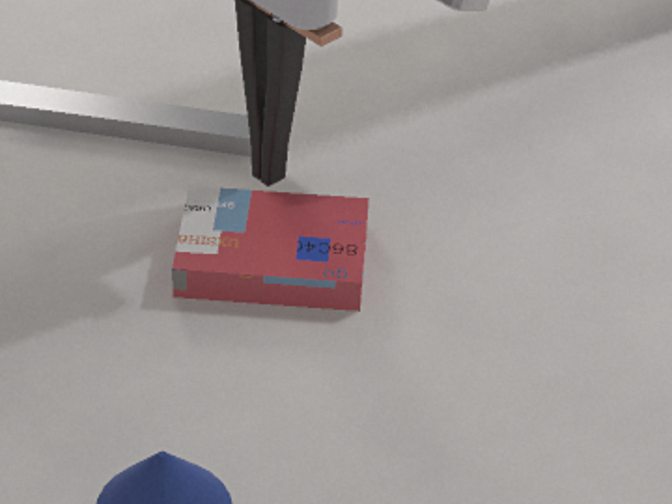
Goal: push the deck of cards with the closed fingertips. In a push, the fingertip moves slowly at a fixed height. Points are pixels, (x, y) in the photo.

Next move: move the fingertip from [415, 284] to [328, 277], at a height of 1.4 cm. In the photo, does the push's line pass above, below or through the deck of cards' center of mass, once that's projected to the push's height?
Below it

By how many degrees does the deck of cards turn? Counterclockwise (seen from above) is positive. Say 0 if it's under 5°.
-13
